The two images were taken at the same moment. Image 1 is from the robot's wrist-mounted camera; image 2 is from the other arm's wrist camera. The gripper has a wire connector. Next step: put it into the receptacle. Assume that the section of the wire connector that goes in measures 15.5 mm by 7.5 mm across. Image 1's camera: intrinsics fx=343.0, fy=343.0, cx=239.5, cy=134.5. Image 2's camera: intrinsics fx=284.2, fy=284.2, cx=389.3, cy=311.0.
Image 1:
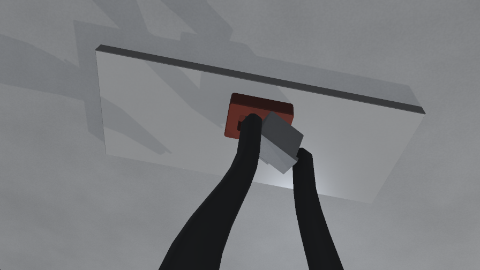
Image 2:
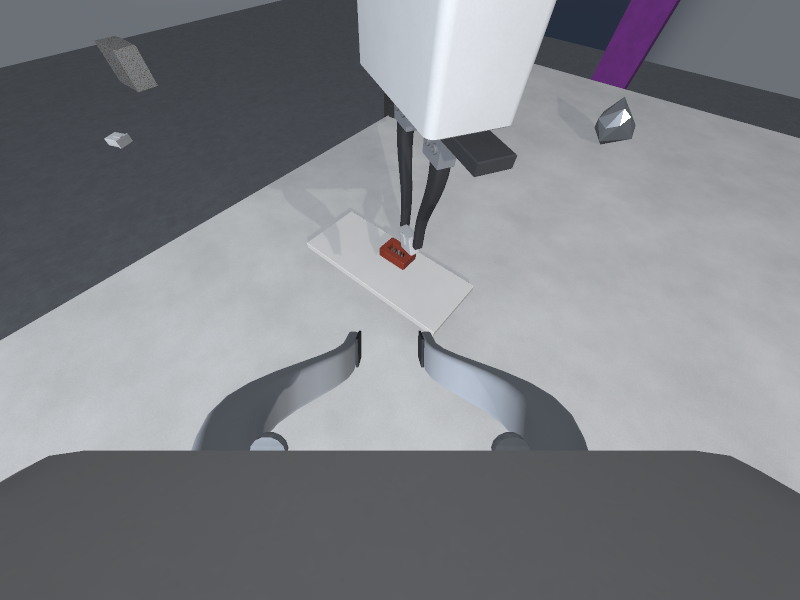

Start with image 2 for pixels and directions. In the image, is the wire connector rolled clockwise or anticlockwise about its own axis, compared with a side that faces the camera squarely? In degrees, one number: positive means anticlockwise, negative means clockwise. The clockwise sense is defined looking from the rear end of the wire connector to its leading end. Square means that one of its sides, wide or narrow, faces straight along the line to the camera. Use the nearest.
25
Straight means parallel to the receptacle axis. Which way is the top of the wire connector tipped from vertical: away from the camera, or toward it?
away
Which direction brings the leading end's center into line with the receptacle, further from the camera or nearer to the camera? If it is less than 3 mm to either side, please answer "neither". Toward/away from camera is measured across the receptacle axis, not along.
neither
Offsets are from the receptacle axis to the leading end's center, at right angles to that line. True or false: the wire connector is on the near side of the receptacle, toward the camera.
True
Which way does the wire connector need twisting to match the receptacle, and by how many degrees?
Counterclockwise, 22°
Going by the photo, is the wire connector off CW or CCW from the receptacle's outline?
It's off 22° CW.
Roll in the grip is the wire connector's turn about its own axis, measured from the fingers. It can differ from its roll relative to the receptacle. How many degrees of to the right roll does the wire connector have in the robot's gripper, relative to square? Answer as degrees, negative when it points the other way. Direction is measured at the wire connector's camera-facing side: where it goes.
7
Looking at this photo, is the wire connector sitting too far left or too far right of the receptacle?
It's sitting too far right.
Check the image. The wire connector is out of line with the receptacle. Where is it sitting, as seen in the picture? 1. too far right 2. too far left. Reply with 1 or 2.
1
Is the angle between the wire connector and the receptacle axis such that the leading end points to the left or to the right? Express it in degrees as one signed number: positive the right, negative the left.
12
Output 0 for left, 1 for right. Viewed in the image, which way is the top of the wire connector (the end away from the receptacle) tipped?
0
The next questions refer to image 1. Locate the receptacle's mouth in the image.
x=257, y=126
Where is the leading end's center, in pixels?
x=282, y=128
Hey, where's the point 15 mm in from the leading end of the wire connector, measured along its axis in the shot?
x=271, y=151
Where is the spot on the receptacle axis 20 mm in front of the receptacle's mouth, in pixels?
x=254, y=159
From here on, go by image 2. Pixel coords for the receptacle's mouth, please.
x=397, y=249
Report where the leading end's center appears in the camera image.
x=410, y=249
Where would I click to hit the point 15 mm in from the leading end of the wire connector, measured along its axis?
x=407, y=232
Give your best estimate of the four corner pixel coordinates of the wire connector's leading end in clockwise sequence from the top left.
x=401, y=246, x=409, y=243, x=419, y=252, x=410, y=256
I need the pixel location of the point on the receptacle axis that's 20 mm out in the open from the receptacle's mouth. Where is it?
x=399, y=230
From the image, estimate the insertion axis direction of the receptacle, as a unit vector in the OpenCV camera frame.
[-0.02, 0.53, 0.85]
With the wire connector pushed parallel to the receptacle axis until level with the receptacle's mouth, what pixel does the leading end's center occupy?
x=409, y=252
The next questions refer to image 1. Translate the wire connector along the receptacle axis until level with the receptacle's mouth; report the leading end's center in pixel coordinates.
x=282, y=123
